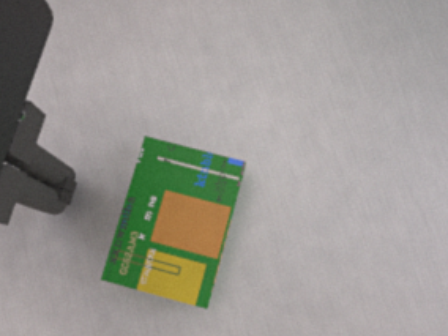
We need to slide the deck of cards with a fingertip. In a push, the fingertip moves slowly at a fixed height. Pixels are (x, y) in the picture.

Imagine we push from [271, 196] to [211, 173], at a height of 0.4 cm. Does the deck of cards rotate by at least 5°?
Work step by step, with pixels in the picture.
In the picture, it goes mostly left.
The center of mass is at [176, 221].
The push's line passes above the center of mass.
Pushing left, above the center of mass, turns it counterclockwise.
Answer: Yes
